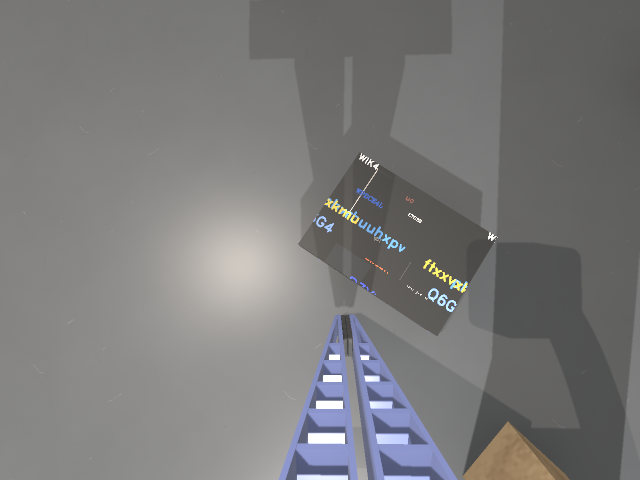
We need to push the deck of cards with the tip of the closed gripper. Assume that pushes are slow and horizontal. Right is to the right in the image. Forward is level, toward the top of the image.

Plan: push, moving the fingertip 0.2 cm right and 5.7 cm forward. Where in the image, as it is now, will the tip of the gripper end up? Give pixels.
(347, 228)

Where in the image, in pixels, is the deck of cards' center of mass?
(393, 242)

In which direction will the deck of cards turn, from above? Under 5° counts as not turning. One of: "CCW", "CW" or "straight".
CW
